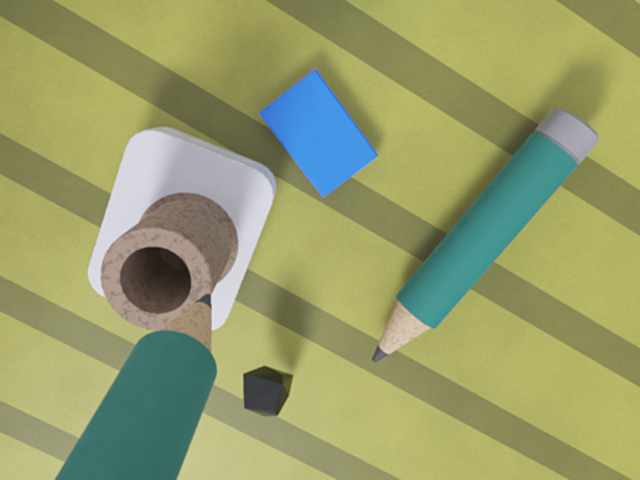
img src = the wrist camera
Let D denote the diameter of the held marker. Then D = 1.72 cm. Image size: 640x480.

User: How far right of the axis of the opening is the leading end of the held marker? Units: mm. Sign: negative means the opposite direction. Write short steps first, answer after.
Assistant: Leading end at (208, 296), opening at (155, 280)
Gap along the axis ≈ 8.9 mm
Pushed straight in, it lands at (214, 283)
Its miss has a component of 58.6 px right
Scale that way ≈ 4.01 px/mm
Offset = 58.6 / 4.01 = 14.6 mm
Answer: +14.6
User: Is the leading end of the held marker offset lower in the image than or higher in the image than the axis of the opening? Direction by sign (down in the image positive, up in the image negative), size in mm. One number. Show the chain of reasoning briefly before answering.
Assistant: Leading end at (208, 296), opening at (155, 280)
Gap along the axis ≈ 8.9 mm
Pushed straight in, it lands at (214, 283)
Its miss has a component of 3.2 px down in the image
Scale that way ≈ 3.79 px/mm
Offset = 3.2 / 3.79 = 0.8 mm
Answer: +0.8
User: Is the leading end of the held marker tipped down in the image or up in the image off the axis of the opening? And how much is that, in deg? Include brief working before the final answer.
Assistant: Leading end at (208, 296)
30 mm back along its center line: (162, 389)
If it were straight, that would be at (177, 355)
The difference has a component of 37.5 px down in the image
At about 4.89 px/mm, that's 37.5 / 4.89 = 7.7 mm
Its rear end leans asin(7.7 / 30) = 15° that way, so its leading end points up in the image
Answer: Up, 15 degrees
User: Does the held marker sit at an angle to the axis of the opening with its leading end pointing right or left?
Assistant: Right
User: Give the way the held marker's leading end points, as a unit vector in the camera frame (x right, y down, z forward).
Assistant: [0.11, -0.50, 0.86]
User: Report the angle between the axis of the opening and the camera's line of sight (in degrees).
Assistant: 25 degrees
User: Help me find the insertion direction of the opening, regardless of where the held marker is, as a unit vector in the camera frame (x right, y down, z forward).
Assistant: [-0.01, -0.26, 0.97]
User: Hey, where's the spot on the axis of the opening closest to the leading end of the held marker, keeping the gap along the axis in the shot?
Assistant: (145, 293)
